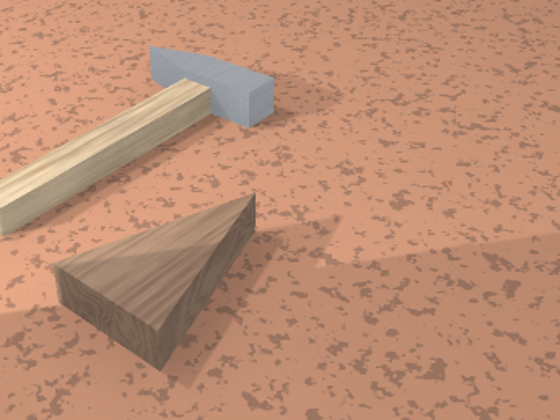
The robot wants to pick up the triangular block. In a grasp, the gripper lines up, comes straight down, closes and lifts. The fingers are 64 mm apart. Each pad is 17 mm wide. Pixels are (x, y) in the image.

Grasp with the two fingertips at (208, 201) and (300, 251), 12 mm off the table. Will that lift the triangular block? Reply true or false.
true
